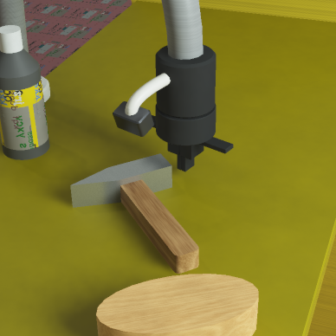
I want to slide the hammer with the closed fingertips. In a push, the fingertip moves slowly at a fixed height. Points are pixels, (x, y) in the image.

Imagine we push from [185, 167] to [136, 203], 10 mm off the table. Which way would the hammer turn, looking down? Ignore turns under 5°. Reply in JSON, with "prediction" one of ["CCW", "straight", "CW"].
{"prediction": "CW"}
